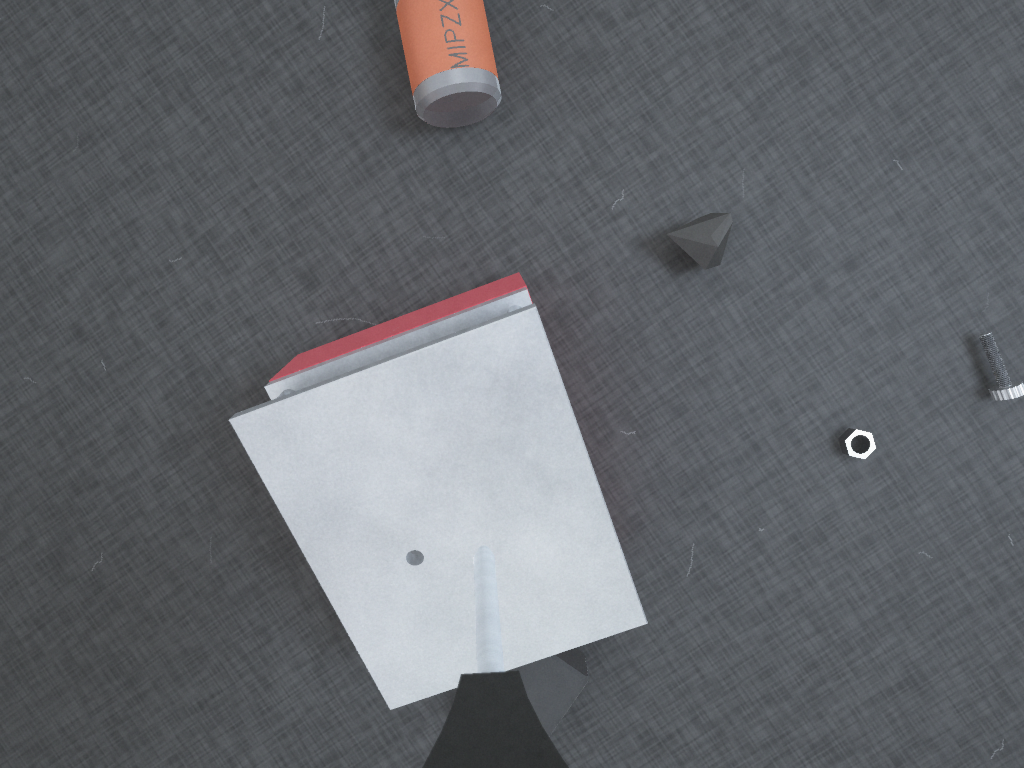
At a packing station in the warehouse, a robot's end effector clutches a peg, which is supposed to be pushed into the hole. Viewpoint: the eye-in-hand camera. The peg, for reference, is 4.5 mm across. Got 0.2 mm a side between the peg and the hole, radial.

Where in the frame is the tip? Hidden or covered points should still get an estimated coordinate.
(483, 550)
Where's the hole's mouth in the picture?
(414, 557)
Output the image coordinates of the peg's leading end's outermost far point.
(483, 555)
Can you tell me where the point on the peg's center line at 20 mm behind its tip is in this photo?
(487, 614)
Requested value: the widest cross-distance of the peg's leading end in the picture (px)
12
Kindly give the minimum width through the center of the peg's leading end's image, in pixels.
10
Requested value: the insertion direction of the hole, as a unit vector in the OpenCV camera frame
[-0.06, -0.30, 0.95]
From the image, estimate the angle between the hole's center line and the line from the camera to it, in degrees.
35
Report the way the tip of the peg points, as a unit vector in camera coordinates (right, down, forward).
[-0.08, -0.32, 0.94]
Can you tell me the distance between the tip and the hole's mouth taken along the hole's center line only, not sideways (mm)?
30.3
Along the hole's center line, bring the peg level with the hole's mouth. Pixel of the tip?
(482, 484)
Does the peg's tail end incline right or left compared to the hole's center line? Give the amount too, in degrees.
1° right
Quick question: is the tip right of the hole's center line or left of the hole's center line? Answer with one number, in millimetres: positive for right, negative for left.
16.6
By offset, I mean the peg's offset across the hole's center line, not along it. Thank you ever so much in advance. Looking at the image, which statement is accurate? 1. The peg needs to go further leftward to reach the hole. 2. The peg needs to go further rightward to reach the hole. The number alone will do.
1
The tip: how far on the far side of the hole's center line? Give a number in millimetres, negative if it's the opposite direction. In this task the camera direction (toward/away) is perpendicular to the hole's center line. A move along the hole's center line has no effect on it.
-24.0
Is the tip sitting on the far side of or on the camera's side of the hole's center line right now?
camera's side
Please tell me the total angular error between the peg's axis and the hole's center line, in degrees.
2
